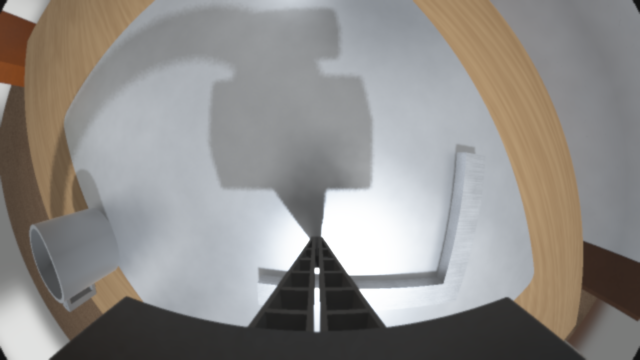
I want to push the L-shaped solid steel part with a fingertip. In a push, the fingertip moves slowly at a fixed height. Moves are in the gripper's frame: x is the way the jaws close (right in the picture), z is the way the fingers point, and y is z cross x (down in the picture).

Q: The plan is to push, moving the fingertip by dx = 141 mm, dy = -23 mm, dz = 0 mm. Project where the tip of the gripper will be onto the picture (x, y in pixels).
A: [488, 203]

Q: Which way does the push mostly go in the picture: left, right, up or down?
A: right

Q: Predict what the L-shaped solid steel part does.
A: It slides, and turns clockwise by about 15° (seen from above).
